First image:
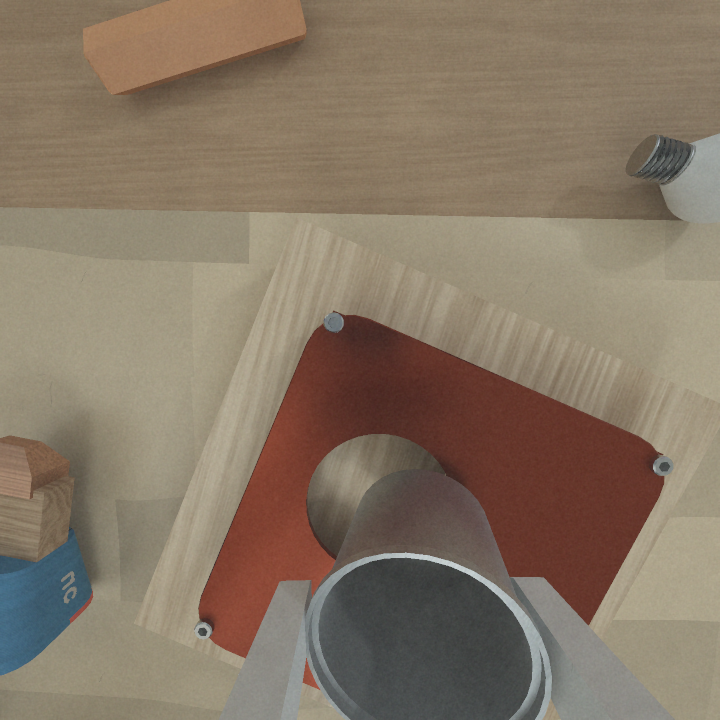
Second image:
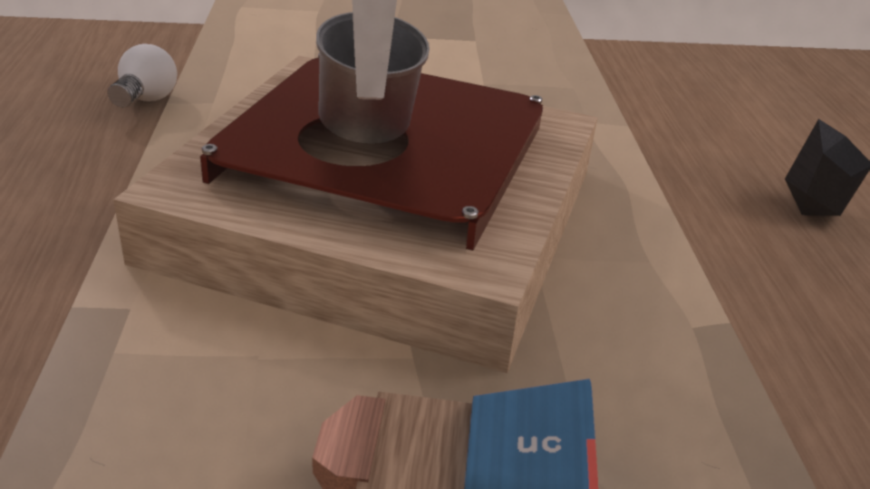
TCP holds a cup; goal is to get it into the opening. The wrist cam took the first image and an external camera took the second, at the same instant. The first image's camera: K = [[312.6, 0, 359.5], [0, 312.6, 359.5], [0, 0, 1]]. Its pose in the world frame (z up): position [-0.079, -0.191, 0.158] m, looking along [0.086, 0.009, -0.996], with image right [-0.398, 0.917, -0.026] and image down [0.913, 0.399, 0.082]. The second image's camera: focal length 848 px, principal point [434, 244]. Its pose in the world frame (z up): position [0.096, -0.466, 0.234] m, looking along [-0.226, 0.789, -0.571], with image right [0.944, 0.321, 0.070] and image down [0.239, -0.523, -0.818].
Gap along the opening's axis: 5.3 mm
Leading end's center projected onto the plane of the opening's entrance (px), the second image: [364, 125]
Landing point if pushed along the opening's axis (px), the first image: [417, 520]
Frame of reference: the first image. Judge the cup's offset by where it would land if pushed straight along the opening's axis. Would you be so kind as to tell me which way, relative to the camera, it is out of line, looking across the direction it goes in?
Away from the camera
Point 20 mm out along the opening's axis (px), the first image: [382, 548]
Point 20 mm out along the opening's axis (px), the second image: [354, 95]
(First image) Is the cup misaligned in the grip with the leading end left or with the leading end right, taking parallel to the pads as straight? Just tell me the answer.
Right
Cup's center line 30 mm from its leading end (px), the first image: [418, 627]
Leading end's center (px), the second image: [364, 114]
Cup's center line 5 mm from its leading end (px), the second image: [365, 105]
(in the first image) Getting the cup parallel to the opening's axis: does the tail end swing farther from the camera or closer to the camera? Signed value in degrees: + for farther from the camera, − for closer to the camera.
-2
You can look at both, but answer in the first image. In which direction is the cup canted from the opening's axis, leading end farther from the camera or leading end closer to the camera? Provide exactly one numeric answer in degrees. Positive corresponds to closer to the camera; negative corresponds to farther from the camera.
2
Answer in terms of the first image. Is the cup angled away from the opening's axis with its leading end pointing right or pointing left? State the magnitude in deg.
Right, 10°
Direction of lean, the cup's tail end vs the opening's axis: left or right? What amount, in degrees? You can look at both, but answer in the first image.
Left, 10°
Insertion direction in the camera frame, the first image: [0.03, -0.08, 1.00]
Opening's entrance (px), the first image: [379, 505]
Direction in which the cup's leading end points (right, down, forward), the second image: [-0.15, 0.70, 0.69]
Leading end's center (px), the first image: [420, 530]
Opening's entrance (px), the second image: [353, 138]
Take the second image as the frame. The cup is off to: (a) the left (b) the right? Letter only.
b
